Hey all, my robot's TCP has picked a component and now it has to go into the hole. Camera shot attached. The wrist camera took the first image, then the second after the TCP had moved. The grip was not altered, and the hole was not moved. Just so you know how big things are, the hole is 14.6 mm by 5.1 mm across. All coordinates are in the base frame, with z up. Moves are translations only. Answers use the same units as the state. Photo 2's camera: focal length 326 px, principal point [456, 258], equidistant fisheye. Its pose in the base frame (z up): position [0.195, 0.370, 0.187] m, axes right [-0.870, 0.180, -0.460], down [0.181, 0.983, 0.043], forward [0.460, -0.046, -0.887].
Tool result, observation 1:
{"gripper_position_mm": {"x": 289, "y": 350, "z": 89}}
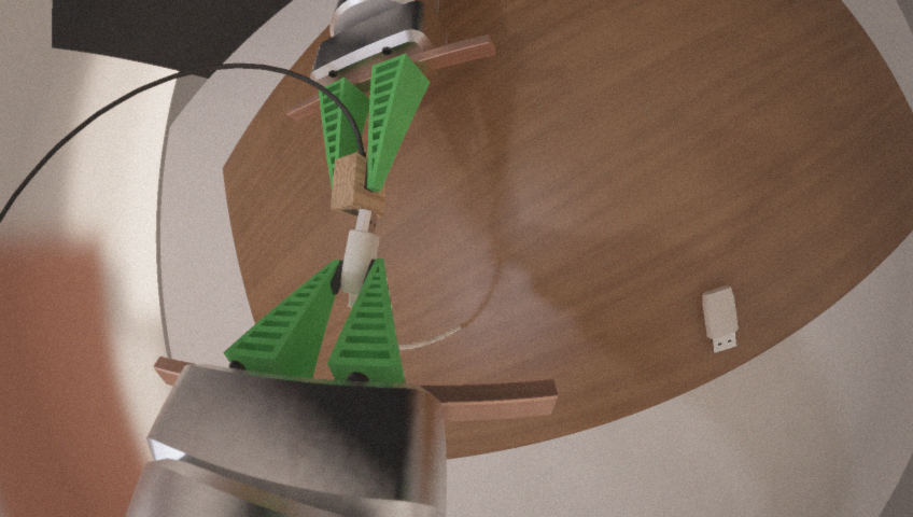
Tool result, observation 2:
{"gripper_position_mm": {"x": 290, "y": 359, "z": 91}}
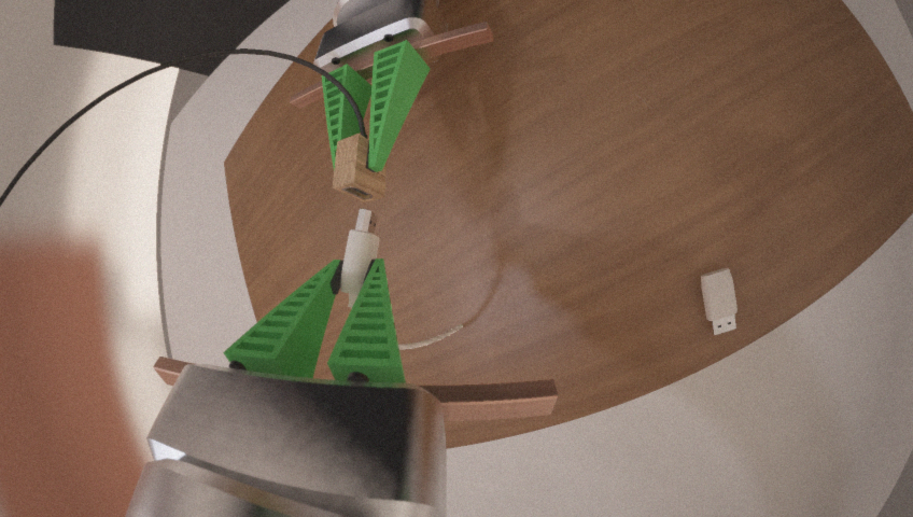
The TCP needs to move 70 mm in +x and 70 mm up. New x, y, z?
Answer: {"x": 360, "y": 359, "z": 161}
